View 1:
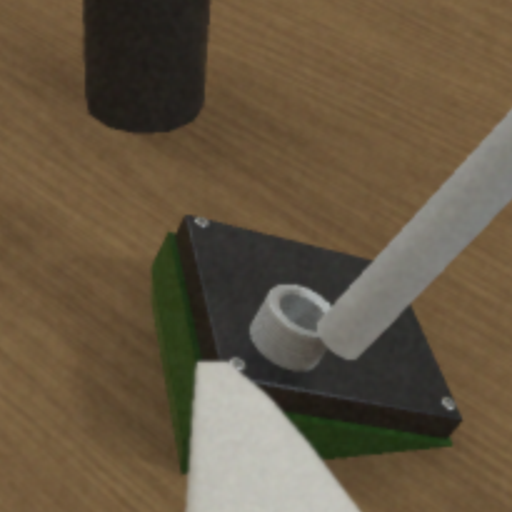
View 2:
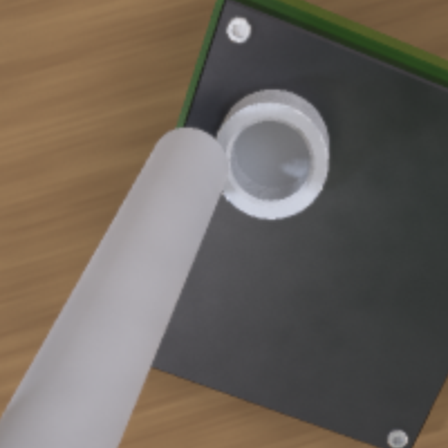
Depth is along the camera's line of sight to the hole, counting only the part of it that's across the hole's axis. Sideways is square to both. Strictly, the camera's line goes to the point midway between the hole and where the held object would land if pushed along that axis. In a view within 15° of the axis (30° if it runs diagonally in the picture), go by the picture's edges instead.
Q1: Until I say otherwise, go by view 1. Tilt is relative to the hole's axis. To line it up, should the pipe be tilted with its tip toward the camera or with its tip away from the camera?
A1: Tilt it 5° with its tip away from the camera.
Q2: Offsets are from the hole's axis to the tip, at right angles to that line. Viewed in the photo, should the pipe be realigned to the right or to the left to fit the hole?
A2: Left
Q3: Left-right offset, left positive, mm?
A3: -14.7 mm
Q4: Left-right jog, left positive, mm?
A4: 14.7 mm
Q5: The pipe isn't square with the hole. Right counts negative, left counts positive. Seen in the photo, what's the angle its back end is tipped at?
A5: -9°
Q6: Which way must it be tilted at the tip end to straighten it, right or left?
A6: right
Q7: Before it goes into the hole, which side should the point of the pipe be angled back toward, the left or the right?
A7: It should be angled back toward the right.
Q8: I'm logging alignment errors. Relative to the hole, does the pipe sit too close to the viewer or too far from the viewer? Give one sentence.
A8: It sits too close to the viewer.
